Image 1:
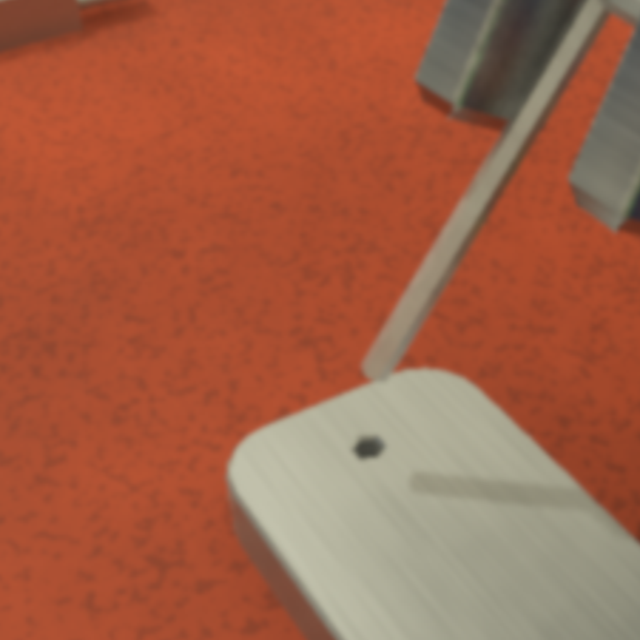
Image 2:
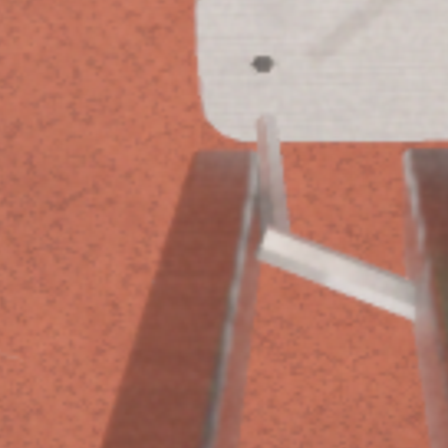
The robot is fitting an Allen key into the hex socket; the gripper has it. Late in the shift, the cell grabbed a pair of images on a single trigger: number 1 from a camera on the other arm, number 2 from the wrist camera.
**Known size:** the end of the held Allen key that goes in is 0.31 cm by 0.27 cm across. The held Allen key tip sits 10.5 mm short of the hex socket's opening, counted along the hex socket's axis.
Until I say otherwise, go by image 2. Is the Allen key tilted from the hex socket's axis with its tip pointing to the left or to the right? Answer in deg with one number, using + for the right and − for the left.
-2
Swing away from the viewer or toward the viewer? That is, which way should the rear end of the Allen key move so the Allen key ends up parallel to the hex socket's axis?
away
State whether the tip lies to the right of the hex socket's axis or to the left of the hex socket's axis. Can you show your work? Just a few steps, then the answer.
Tip at (266, 124), hex socket at (263, 66)
Gap along the axis ≈ 10.5 mm
Pushed straight in, it lands at (270, 64)
Its miss has a component of 6.5 px to the right
Scale that way ≈ 7.28 px/mm
Offset = 6.5 / 7.28 = 0.9 mm
=> right
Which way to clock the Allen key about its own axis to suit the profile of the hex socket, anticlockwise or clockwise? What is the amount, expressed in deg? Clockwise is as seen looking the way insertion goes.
Hard to tell from this view: somewhere between 9° anticlockwise and 39° anticlockwise. I'd look again from closer, or from another side.
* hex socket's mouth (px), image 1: (367, 446)
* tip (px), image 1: (372, 374)
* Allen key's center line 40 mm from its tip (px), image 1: (586, 21)
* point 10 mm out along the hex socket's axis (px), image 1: (365, 374)
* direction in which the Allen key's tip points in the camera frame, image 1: [-0.46, 0.81, 0.36]
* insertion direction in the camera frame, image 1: [0.06, 0.80, 0.60]
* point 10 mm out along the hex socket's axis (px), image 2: (259, 123)
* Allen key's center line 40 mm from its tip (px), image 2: (276, 233)
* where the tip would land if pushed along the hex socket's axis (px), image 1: (375, 450)
